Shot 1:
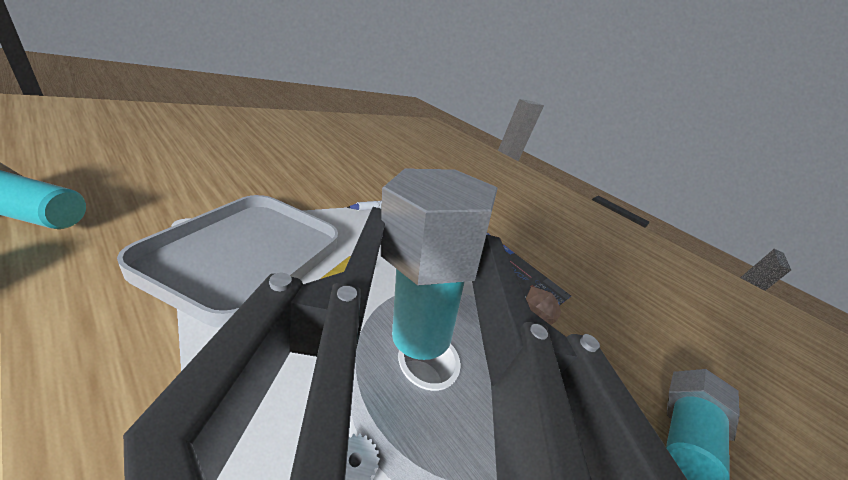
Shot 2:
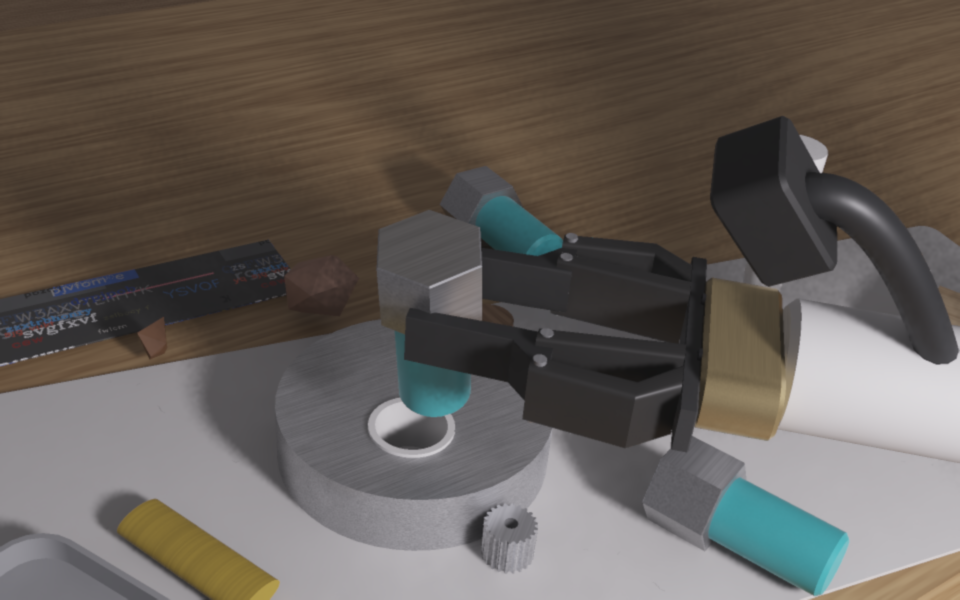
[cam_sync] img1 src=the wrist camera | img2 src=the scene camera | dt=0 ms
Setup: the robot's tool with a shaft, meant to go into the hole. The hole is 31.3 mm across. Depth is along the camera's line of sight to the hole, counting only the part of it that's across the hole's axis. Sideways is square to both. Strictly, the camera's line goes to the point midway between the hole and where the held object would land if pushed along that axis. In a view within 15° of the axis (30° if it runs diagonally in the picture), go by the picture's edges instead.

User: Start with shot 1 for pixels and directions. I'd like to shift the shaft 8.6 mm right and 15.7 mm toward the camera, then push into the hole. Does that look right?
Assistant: Not yet. That move goes the wrong way. Tilt the shaft's top 10 deg right, pivoting on its tip. Shift the shaft 8.6 mm right and 15.7 mm away from the camera. Then slide it straight in.
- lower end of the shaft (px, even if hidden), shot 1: (421, 336)
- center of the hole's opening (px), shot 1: (430, 358)
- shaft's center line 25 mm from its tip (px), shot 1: (427, 299)
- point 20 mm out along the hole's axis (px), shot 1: (440, 336)
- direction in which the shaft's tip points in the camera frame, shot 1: [-0.10, 0.83, 0.55]
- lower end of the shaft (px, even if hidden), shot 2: (435, 392)
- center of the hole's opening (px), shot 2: (411, 424)
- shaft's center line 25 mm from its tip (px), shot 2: (433, 349)
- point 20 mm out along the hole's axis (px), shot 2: (413, 389)
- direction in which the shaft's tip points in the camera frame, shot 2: [0.00, 0.72, 0.69]
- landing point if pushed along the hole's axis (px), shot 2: (431, 450)
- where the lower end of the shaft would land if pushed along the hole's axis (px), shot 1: (406, 372)

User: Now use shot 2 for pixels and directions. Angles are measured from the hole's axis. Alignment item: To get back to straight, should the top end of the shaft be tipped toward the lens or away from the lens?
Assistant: The top end should be tipped 9° away from the lens.

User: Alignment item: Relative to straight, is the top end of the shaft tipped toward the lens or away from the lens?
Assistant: The top end is tipped 9° toward the lens.
